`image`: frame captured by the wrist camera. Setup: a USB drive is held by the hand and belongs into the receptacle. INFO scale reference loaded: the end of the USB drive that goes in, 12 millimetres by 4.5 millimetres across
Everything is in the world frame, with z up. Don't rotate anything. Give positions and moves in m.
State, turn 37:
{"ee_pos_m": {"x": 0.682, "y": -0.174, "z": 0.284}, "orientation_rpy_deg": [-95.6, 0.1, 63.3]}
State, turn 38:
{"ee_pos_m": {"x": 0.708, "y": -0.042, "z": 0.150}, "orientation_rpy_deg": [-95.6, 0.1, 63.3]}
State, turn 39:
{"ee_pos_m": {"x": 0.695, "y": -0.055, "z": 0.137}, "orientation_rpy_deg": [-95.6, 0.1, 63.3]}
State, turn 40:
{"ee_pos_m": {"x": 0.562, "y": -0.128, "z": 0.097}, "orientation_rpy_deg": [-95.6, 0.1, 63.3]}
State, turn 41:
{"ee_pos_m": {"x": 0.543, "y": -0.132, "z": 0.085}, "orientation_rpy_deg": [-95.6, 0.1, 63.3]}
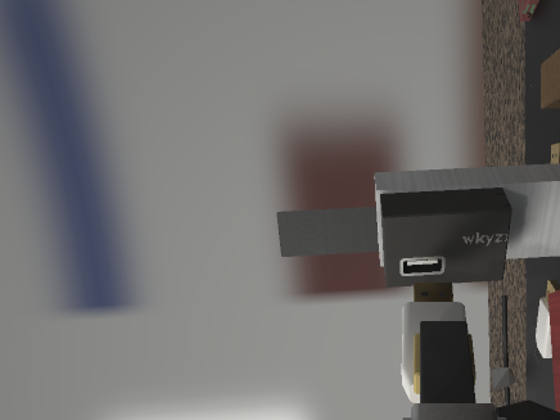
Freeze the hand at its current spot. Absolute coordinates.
{"x": 0.543, "y": -0.132, "z": 0.085}
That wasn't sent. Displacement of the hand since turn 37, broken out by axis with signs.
{"x": -0.139, "y": 0.042, "z": -0.199}
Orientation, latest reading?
[-95.6, 0.1, 63.3]
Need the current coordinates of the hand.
{"x": 0.543, "y": -0.132, "z": 0.085}
